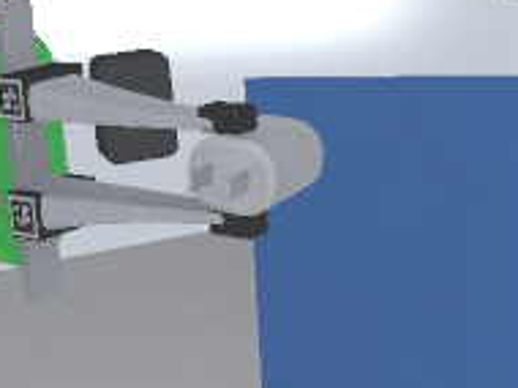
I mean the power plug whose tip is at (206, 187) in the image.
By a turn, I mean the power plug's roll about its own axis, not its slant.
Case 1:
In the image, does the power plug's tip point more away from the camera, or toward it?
toward

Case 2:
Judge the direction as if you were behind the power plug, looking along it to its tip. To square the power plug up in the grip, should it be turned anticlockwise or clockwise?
clockwise

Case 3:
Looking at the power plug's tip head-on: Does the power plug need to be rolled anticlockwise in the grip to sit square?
yes

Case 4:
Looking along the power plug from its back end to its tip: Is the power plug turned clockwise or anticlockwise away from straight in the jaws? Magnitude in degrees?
9° anticlockwise
